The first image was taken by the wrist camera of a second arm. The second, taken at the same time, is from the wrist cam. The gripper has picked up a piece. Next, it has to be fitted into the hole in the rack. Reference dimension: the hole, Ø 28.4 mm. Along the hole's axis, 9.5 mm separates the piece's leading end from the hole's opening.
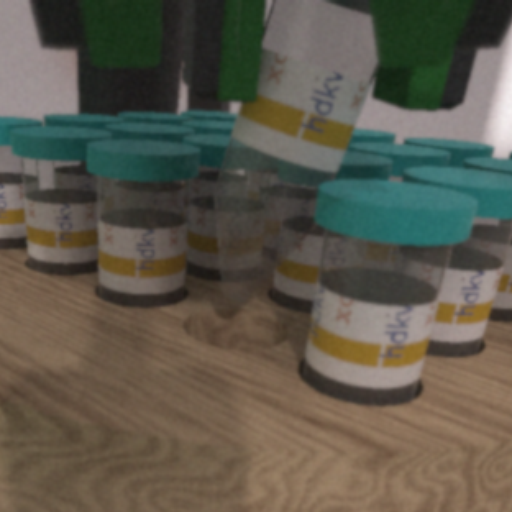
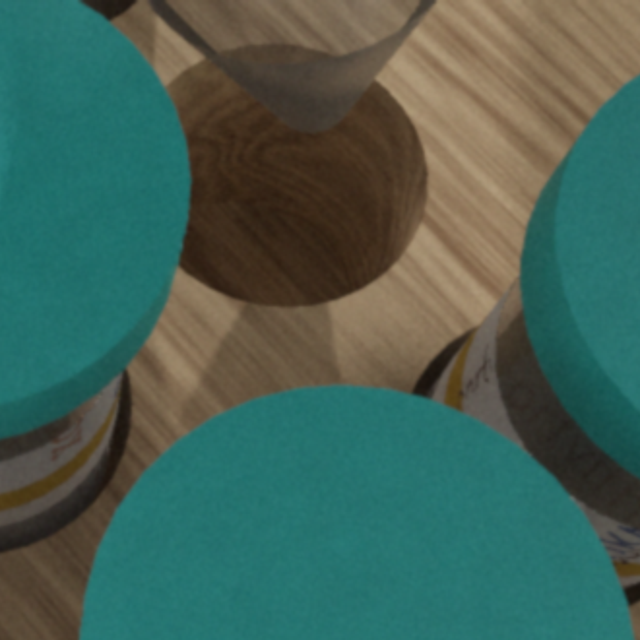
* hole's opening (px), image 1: (236, 328)
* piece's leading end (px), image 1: (234, 295)
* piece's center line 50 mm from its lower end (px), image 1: (307, 87)
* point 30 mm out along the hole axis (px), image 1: (246, 213)
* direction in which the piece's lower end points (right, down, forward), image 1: [-0.28, 0.83, 0.49]
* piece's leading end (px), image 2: (313, 102)
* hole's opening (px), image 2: (279, 171)
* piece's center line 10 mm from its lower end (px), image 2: (308, 30)
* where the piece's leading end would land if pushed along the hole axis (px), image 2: (294, 157)
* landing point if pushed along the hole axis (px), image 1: (231, 330)
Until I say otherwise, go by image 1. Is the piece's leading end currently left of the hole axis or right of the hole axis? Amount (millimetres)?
left, 1.1 mm
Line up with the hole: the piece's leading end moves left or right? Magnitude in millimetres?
right, 1.1 mm
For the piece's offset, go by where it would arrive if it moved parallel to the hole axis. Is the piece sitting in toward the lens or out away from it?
in
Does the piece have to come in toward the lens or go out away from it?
out
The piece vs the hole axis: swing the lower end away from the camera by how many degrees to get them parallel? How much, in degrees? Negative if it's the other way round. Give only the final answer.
-1
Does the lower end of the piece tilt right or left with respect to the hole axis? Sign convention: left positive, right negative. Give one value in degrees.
+14
